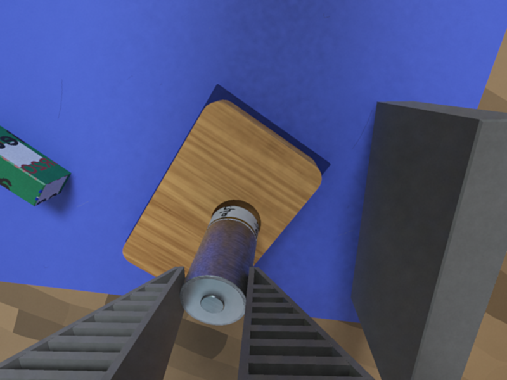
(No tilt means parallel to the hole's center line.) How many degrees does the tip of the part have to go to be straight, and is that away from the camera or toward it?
6°, away from the camera

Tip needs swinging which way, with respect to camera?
Away from the camera.
